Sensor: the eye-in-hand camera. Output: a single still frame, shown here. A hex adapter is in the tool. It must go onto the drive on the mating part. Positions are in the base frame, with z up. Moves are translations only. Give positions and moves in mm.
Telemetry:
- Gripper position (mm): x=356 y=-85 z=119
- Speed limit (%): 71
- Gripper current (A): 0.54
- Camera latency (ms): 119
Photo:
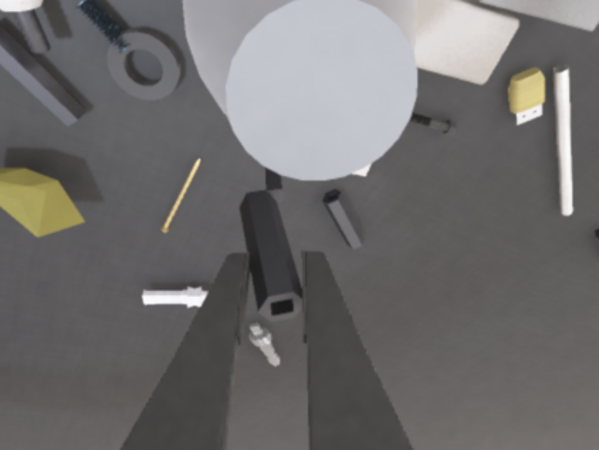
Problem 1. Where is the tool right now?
x=356 y=-85 z=119
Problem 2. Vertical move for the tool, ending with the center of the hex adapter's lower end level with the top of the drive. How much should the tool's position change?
x=0 y=0 z=-5
